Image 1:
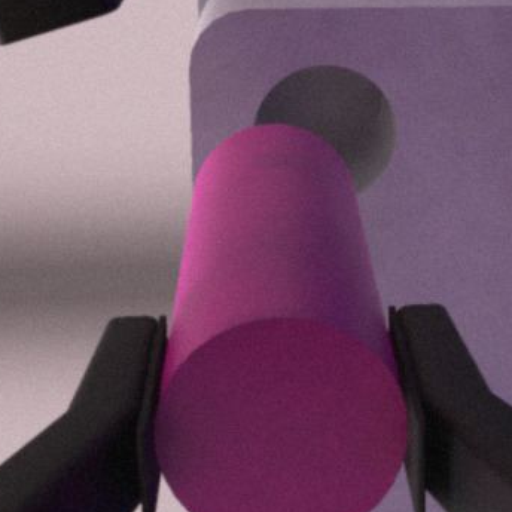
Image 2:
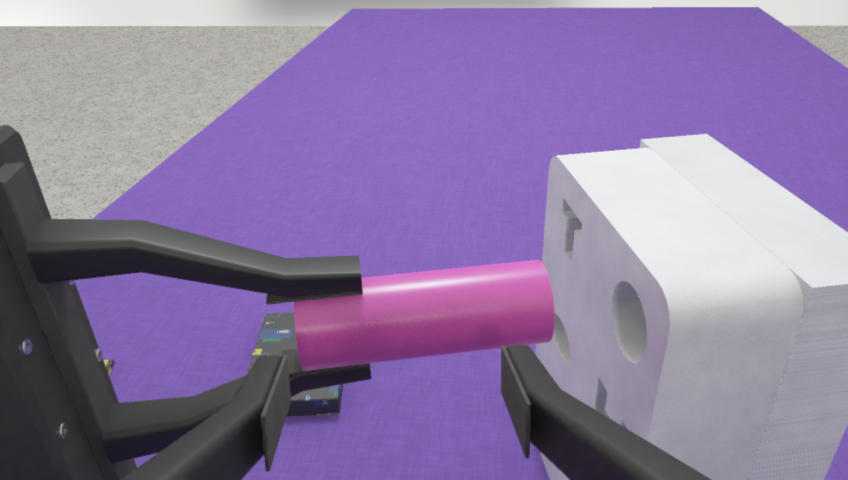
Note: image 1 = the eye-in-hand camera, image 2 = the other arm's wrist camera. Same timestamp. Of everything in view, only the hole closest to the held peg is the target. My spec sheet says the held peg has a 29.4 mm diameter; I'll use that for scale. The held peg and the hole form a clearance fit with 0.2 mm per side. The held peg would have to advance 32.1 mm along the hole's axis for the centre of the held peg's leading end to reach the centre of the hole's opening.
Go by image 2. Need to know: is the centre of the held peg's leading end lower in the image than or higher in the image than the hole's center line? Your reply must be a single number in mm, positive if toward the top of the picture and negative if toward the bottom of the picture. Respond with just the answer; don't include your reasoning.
10.6
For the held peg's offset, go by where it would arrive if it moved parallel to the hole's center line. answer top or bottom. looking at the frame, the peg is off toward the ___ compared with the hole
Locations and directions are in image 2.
top
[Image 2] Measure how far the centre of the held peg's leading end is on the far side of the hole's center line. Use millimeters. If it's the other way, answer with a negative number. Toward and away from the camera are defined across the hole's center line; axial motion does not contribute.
-4.1
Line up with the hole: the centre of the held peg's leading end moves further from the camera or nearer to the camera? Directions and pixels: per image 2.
further
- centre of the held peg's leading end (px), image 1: (274, 201)
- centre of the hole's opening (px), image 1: (325, 135)
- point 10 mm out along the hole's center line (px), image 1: (327, 148)
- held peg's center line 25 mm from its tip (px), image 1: (275, 250)
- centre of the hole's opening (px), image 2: (628, 321)
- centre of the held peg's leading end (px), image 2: (541, 301)
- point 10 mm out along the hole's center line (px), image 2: (601, 324)
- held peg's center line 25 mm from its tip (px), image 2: (472, 308)
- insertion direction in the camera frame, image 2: [0.99, -0.10, 0.10]
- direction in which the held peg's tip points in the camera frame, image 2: [0.99, -0.10, 0.10]
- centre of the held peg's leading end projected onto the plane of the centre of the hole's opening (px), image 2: (628, 291)
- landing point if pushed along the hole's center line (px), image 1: (272, 152)
